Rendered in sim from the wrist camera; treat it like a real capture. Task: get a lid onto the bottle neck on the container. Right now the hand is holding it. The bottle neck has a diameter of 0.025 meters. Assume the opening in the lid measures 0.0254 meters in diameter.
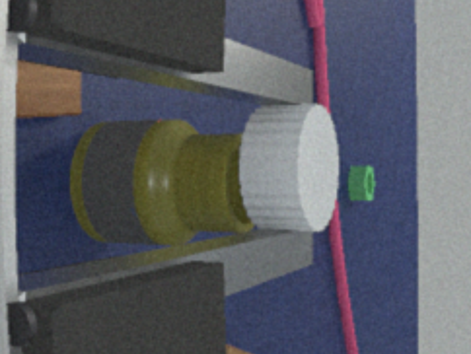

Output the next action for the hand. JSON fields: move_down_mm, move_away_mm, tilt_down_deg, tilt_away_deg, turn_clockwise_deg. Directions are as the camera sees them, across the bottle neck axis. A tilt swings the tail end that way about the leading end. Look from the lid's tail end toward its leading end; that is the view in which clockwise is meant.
{"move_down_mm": 3.8, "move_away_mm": 4.7, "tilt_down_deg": 0, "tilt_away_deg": 0, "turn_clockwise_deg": 0}
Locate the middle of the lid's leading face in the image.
(265, 167)
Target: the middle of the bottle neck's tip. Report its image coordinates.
(246, 183)
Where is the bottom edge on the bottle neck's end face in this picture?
(246, 231)
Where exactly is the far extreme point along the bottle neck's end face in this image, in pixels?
(265, 182)
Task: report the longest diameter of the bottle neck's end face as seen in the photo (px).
96 px
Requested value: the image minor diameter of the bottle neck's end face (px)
40 px
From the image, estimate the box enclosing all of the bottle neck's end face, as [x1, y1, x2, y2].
[225, 135, 265, 231]
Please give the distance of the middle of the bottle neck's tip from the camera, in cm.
18.3 cm
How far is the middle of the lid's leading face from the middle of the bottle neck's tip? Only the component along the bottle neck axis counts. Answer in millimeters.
7.1 mm
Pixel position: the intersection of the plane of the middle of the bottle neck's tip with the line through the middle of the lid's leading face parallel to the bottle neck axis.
(238, 167)
